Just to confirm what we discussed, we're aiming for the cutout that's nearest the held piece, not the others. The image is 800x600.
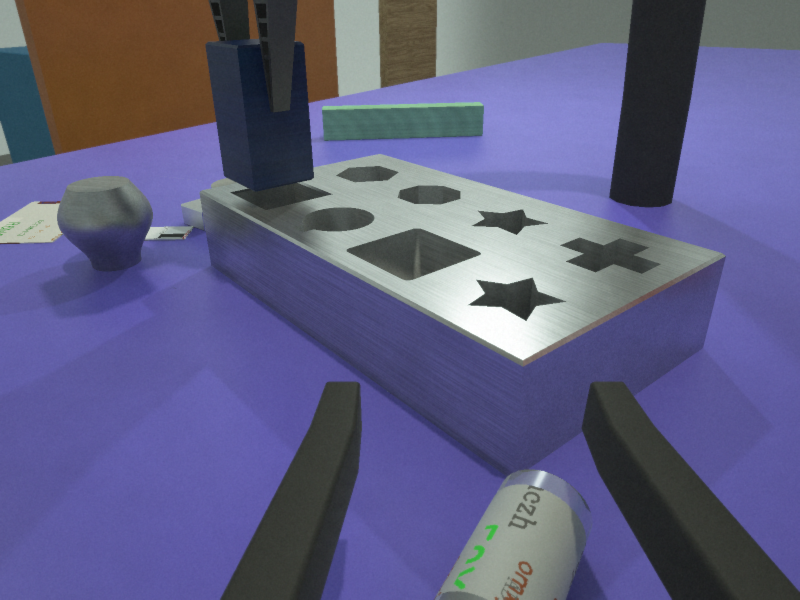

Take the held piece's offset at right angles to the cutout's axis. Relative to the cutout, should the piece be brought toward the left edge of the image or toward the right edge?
It should be brought toward the right edge.

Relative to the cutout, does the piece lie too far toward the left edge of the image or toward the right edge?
It lies too far toward the left edge.
